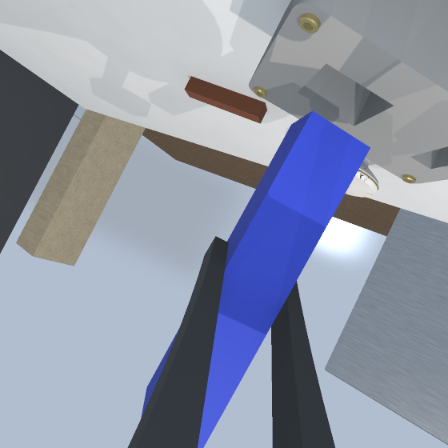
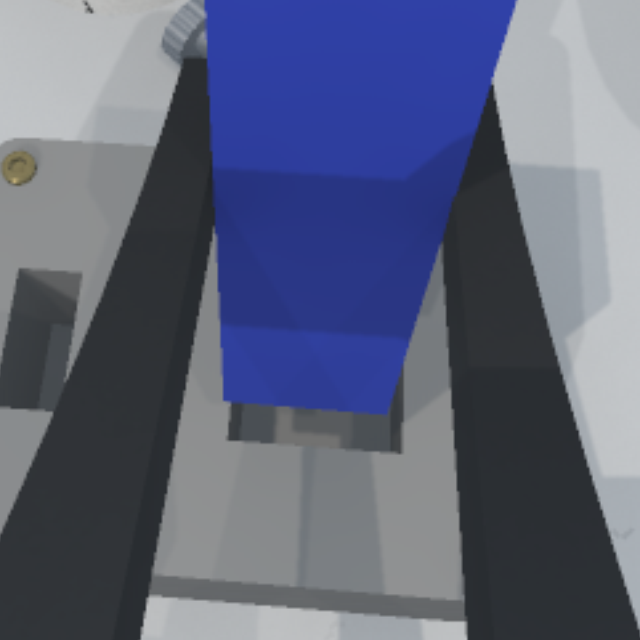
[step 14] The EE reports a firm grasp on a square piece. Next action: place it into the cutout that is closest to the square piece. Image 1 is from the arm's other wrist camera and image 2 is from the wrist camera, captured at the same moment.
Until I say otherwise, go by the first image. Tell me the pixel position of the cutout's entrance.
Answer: (341, 98)
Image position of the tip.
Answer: (328, 135)
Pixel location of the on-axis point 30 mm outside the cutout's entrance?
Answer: (301, 179)
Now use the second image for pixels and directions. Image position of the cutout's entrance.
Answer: (319, 358)
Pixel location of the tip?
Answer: (310, 328)
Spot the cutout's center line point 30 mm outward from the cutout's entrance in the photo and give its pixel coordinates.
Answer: (323, 294)
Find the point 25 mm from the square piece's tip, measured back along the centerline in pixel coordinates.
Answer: (319, 253)
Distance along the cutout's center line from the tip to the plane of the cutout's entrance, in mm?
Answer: 12.6 mm
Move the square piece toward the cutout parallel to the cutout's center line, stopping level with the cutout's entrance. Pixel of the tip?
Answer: (309, 353)
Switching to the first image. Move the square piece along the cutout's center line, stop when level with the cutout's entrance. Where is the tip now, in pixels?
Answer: (344, 101)
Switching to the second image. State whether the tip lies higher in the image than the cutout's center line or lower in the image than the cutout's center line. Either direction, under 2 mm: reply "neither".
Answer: neither
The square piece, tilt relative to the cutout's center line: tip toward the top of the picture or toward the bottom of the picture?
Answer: Down
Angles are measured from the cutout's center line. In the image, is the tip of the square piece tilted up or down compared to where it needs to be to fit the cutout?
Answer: down
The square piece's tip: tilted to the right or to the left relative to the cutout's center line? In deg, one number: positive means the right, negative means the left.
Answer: -2
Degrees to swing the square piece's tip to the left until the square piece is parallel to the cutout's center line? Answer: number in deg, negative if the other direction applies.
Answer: -2
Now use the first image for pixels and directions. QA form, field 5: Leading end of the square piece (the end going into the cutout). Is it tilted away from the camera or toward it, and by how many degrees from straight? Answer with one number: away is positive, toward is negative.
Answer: -4°
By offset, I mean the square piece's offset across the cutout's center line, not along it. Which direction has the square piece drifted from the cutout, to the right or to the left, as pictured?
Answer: It has drifted to the right.
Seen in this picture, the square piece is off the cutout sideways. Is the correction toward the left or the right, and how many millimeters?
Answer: Toward the left, 1.3 mm
